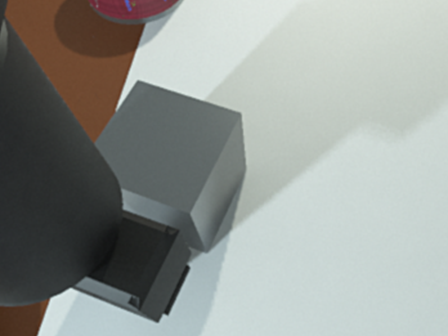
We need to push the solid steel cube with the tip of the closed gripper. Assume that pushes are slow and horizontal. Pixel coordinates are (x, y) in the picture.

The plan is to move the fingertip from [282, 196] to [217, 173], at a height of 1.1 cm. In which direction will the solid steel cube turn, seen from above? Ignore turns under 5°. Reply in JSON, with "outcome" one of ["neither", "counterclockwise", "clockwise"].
{"outcome": "counterclockwise"}
